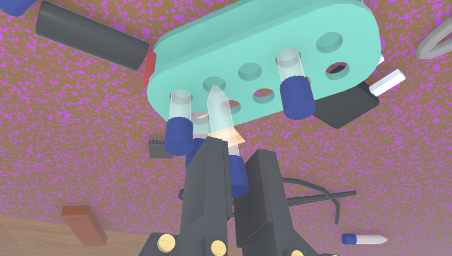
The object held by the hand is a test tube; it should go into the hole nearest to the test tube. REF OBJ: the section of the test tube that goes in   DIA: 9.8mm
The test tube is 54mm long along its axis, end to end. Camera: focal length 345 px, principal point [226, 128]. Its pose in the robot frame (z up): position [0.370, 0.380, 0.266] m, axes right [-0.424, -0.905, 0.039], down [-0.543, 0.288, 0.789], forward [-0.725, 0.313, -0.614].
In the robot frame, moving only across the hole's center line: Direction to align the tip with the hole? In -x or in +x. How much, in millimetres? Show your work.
Move right ≈ -0.3 mm, along [-0.43, -0.90, 0.00]
Move away from the camera ≈ 0.7 mm, along [-0.90, 0.43, 0.00]
x: -0.3 × -0.43 + 0.7 × -0.9 = -0.5 mm
Answer: -x, 0.5 mm
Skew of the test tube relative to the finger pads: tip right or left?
Left
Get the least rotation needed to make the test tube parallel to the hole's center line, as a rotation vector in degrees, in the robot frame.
[-5, 5, 0]
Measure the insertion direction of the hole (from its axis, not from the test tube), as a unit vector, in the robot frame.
[0.00, 0.00, -1.00]
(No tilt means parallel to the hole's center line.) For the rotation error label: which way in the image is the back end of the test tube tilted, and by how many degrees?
Right, 6°
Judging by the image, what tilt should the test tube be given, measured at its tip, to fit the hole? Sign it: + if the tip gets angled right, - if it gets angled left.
6°
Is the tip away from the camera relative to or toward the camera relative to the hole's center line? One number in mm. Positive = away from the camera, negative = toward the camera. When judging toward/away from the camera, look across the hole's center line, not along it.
-0.7
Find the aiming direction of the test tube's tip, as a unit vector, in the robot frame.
[0.09, 0.08, -0.99]
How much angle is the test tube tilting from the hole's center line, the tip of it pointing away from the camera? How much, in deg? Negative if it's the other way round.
-3
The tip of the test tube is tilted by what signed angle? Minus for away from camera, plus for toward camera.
+3°
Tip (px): [215, 86]
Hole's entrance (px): [214, 85]
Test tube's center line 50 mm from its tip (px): [232, 182]
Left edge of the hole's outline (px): [202, 85]
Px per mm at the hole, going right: 2.1
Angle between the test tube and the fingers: 7°
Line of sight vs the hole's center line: 45°
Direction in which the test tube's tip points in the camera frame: [-0.15, -0.81, 0.57]
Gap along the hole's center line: 1.6 mm
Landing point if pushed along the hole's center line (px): [214, 84]
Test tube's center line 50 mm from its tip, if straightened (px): [217, 181]
